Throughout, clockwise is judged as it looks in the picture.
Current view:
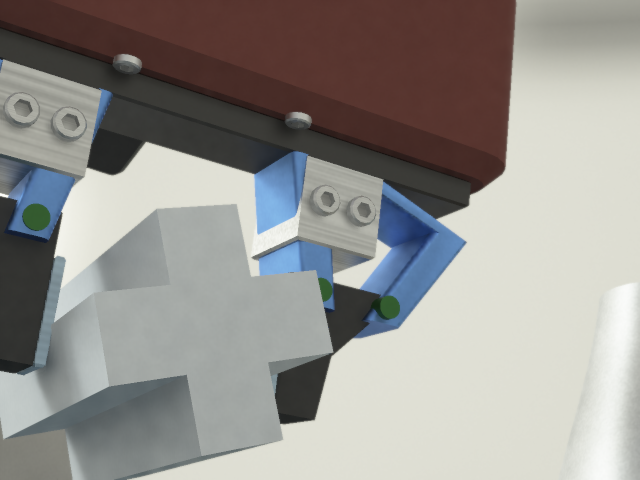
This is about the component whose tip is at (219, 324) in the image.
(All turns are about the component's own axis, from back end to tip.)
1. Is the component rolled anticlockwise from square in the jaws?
Yes
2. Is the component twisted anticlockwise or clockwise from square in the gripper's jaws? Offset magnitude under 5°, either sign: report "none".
Anticlockwise
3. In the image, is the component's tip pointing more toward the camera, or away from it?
Toward
